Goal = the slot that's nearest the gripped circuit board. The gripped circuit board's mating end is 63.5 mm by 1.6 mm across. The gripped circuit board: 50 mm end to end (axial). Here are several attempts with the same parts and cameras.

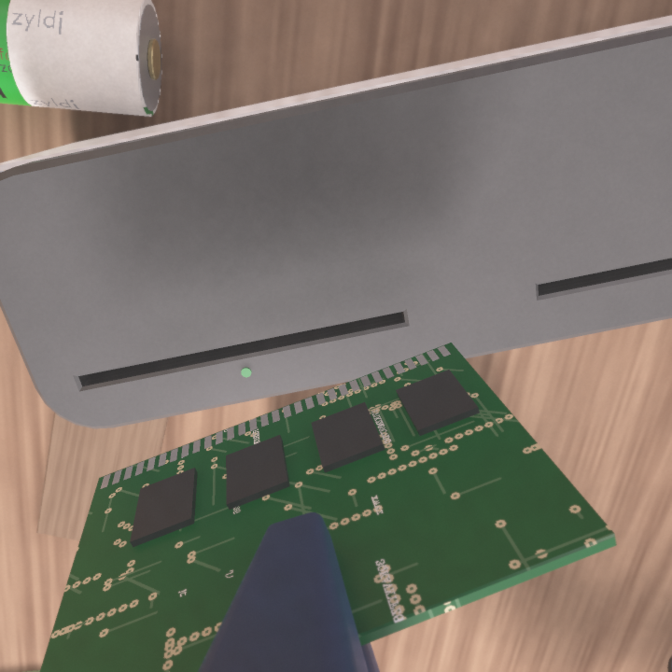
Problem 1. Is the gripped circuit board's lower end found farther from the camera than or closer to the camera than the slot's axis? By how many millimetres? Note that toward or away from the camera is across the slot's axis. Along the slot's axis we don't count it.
Farther, 2.4 mm
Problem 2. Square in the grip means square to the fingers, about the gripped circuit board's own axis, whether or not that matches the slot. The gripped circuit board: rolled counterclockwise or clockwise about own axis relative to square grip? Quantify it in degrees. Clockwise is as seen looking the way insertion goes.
0 deg
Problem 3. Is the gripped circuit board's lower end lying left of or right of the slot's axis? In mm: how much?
Right, 8.4 mm
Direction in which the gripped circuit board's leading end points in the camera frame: [-0.16, -0.38, 0.91]

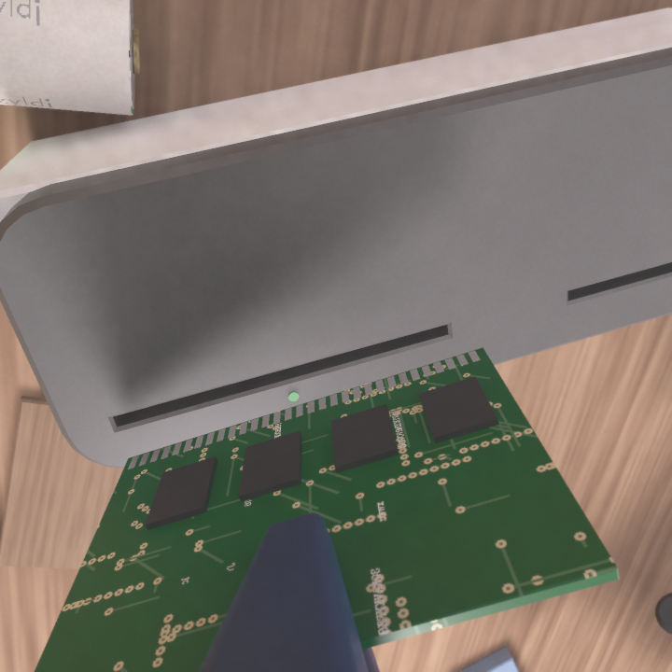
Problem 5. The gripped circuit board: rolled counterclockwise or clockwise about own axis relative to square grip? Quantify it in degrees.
Clockwise, 1 deg
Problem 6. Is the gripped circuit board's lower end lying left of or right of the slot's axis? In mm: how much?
Right, 0.3 mm
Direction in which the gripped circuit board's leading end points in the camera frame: [-0.04, -0.40, 0.91]

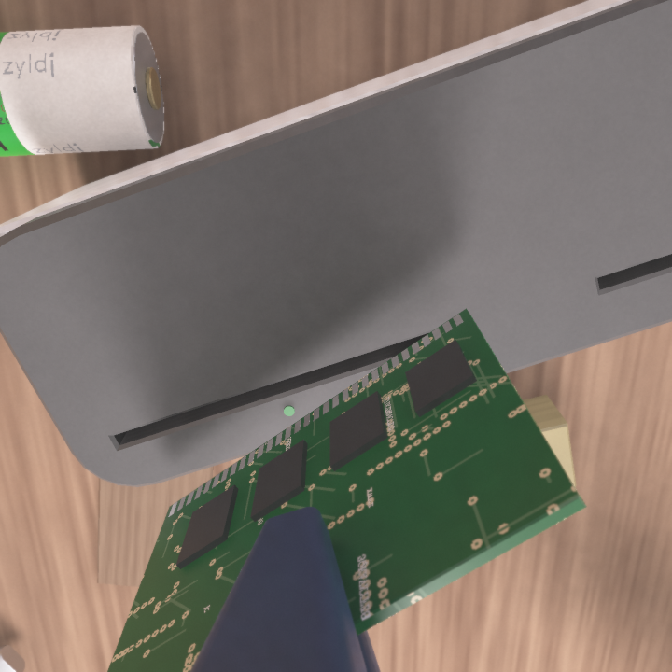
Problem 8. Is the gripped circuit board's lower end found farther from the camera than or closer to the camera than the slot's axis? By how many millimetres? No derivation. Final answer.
Farther, 1.9 mm
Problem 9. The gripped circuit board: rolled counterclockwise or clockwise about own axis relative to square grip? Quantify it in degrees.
Counterclockwise, 18 deg
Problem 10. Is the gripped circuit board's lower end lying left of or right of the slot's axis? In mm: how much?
Right, 5.7 mm
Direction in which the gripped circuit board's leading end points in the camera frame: [-0.01, -0.37, 0.93]

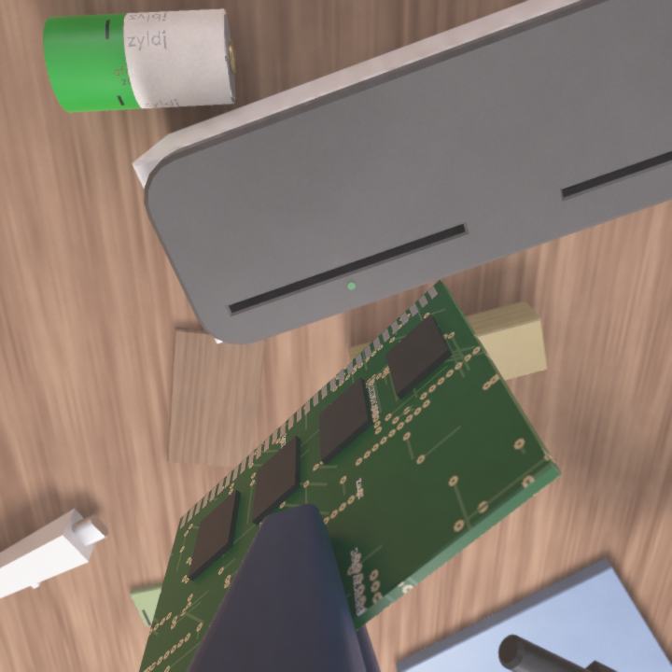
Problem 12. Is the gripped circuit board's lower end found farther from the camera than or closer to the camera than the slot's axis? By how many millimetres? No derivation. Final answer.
Farther, 1.7 mm
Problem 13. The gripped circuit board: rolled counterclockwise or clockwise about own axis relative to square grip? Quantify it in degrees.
Counterclockwise, 26 deg
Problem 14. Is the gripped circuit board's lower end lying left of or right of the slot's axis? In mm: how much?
Left, 13.2 mm
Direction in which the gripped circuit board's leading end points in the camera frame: [-0.04, -0.40, 0.91]

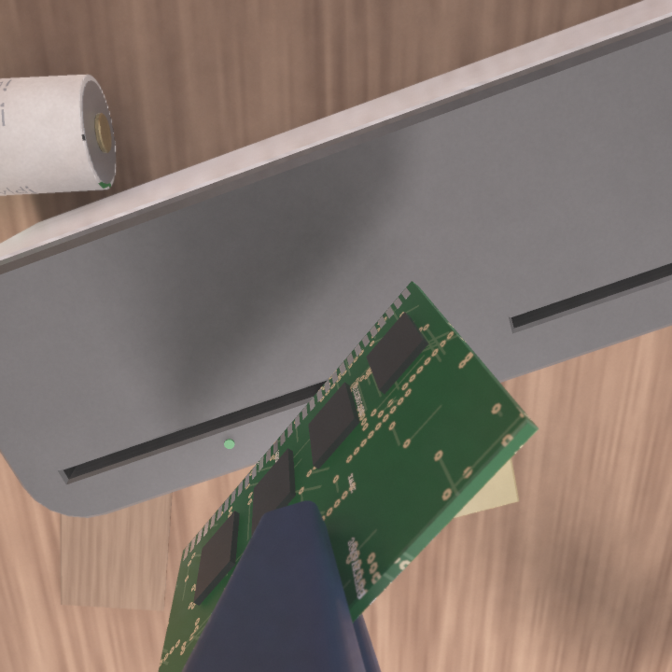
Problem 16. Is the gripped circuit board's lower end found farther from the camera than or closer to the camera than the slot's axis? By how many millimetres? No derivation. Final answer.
Closer, 7.3 mm
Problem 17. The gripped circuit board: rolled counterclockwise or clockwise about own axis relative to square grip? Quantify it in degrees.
Counterclockwise, 32 deg
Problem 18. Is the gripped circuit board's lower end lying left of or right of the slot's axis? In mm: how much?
Right, 13.2 mm
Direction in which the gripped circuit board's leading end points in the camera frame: [-0.09, -0.33, 0.94]

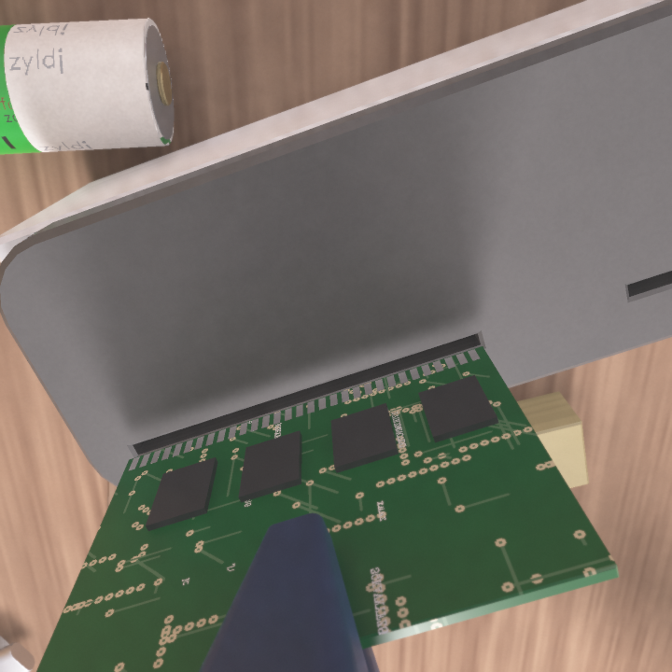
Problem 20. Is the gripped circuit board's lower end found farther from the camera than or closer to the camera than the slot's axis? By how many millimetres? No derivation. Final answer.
0.0 mm
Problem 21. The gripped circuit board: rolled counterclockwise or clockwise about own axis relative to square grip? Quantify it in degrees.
0 deg
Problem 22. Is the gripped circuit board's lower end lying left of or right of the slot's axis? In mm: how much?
0.0 mm
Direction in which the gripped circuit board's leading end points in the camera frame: [-0.04, -0.40, 0.91]

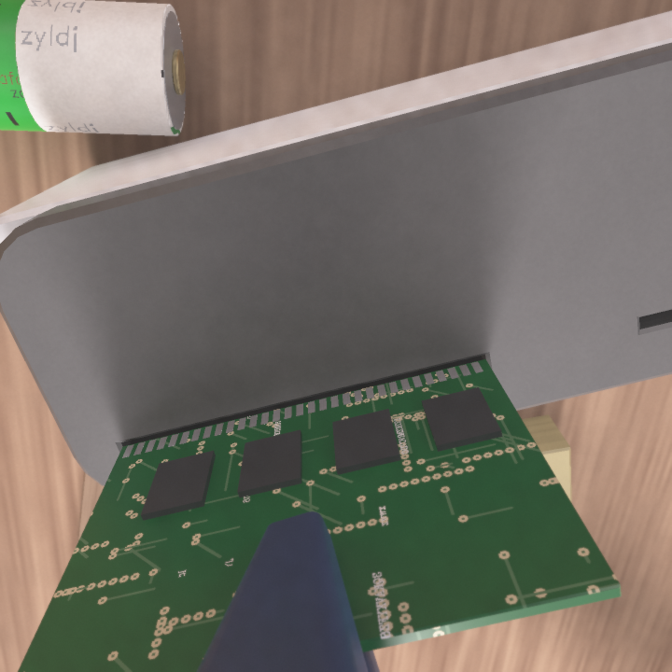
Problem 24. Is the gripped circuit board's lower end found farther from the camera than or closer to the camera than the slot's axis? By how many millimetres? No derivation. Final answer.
0.0 mm
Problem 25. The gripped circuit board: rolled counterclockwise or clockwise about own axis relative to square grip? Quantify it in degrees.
Clockwise, 5 deg
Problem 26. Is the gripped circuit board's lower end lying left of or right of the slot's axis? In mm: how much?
Right, 0.1 mm
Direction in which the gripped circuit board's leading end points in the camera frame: [-0.04, -0.40, 0.91]
